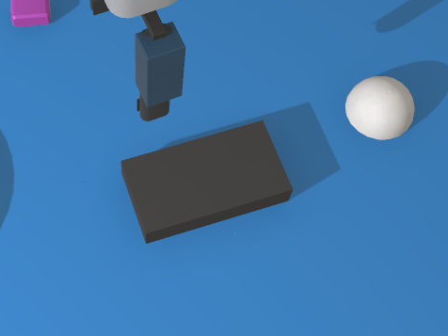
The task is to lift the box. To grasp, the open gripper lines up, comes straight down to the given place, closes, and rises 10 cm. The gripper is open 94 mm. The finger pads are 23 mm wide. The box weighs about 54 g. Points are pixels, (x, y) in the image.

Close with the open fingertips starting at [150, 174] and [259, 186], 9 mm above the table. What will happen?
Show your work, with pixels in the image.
Way in: a finger hits the box at [276, 173].
Answer: A finger hits the box on the way in.
